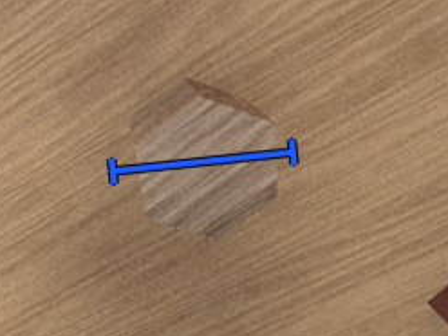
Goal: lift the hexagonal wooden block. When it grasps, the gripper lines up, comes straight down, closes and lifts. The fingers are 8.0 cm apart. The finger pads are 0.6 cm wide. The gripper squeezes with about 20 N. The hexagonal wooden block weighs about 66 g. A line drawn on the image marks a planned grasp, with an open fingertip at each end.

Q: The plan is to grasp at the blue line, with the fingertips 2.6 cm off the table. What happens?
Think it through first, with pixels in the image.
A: Open fingertips: (112, 171) and (293, 152)
Way in: clear.
The fingers overlap it by 1.2 cm from their tips.
Width at the pads: 5.8 cm
Once gripped, the pads press on it head-on.
Weight: about 66 g
Center of mass: (199, 156), 0.2 cm horizontally from the middle of where it's gripped
The pads can hold that.
Answer: It's held firmly, and lifts cleanly.
